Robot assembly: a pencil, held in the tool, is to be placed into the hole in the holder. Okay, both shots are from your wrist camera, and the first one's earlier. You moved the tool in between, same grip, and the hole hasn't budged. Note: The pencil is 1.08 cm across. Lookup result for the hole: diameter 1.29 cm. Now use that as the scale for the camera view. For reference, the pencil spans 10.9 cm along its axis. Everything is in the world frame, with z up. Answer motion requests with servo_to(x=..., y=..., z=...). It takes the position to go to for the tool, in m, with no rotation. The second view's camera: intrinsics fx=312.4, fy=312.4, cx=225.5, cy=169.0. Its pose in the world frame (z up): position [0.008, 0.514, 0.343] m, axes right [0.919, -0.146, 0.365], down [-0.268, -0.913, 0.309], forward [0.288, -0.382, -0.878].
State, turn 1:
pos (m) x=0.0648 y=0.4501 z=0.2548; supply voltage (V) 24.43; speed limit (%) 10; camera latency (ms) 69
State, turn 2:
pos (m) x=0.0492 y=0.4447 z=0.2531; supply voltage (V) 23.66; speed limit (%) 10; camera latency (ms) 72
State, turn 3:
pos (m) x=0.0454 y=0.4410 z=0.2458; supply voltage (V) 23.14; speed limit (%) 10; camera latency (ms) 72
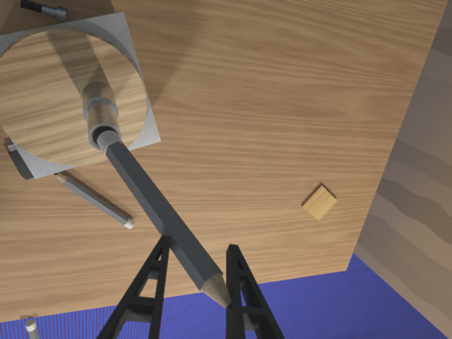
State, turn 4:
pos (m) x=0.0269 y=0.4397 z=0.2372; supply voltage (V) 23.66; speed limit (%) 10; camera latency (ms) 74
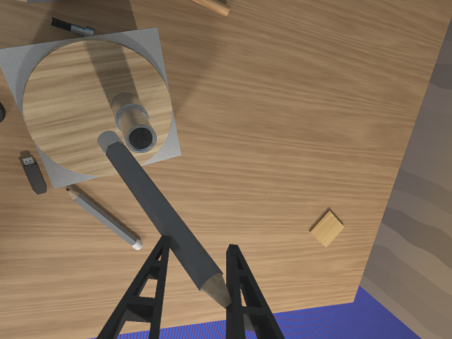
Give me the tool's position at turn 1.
x=0.0648 y=0.4501 z=0.2548
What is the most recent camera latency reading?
74 ms
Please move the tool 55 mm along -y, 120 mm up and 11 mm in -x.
servo_to(x=0.0159, y=0.3847, z=0.3572)
